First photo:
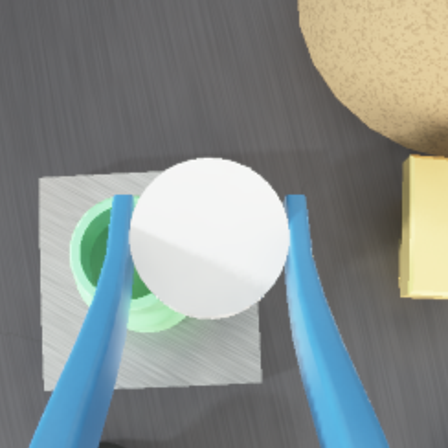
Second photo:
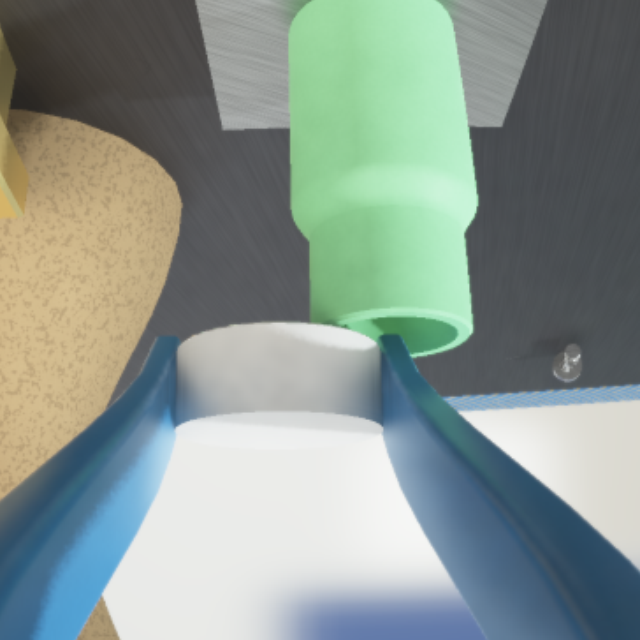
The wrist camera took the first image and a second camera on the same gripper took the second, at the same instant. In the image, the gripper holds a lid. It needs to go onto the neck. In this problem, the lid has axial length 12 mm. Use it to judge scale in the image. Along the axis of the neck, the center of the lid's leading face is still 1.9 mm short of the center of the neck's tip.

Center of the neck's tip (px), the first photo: [127, 252]
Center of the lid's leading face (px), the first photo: [209, 244]
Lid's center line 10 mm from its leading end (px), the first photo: [209, 237]
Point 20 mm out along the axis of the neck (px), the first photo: [116, 237]
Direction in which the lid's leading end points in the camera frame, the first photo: [0.00, 0.15, 0.99]
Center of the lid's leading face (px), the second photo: [278, 353]
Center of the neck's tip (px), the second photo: [392, 337]
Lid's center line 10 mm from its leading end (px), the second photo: [279, 418]
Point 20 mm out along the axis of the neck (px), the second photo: [397, 470]
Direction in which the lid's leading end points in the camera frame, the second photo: [-0.01, -0.97, 0.26]
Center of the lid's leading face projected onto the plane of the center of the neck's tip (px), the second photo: [278, 340]
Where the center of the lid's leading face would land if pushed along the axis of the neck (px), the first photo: [209, 246]

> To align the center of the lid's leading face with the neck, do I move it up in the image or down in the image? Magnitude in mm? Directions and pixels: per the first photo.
Down, 1 mm

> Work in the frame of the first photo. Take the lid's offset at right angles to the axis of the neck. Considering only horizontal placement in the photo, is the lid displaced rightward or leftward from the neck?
It's displaced rightward.

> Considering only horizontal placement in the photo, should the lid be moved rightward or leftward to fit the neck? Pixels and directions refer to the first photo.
It should be moved leftward.

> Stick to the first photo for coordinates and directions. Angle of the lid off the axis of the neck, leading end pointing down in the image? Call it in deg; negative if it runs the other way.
0
